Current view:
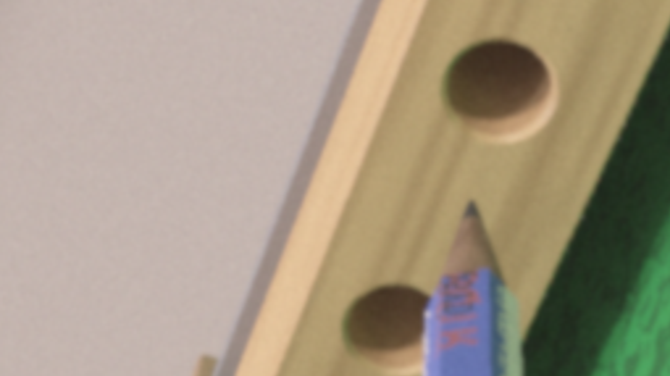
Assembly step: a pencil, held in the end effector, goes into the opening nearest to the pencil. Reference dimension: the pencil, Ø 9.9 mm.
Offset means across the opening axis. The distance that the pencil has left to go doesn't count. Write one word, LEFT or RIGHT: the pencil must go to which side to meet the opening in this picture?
RIGHT
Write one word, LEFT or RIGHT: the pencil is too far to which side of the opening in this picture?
LEFT
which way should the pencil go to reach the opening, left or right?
right
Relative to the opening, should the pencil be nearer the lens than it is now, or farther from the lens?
Nearer
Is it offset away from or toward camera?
Away
